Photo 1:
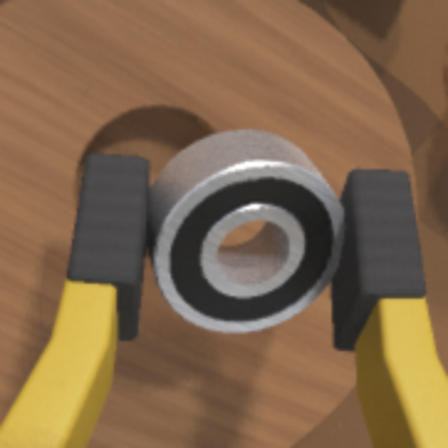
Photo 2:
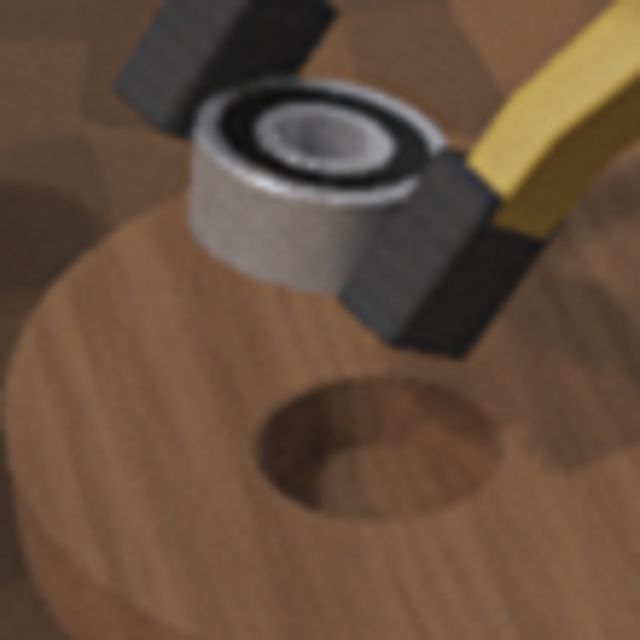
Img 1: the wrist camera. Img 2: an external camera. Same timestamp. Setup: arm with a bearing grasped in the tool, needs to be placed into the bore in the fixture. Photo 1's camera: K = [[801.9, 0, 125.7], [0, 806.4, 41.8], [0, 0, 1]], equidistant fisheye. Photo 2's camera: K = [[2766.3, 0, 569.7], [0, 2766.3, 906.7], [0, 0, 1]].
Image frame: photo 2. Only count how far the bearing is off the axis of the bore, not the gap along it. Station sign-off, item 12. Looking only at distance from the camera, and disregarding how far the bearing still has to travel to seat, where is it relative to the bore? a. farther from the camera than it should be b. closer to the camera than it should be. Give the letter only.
a
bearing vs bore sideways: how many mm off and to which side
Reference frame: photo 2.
5.9 mm, left
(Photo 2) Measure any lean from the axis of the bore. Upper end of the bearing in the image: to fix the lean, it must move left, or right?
left
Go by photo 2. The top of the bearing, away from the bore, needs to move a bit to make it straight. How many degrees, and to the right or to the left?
10° to the left
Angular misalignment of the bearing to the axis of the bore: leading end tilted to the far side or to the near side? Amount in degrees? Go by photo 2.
Near side, 4°
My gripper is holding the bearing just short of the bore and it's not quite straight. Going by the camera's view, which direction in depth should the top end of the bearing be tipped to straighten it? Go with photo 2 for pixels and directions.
Toward the camera
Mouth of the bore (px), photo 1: x=154, y=185
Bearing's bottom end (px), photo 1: x=234, y=215
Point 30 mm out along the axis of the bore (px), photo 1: x=207, y=254
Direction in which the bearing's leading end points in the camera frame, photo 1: [-0.12, -0.29, 0.95]
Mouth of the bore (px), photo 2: x=379, y=442
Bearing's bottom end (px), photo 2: x=312, y=228
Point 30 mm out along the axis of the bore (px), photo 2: x=371, y=194
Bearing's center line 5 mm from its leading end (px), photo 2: x=319, y=182
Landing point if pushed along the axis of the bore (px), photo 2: x=323, y=438
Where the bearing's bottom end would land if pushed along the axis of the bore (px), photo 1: x=183, y=163
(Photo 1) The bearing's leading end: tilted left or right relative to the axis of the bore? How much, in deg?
Right, 4°
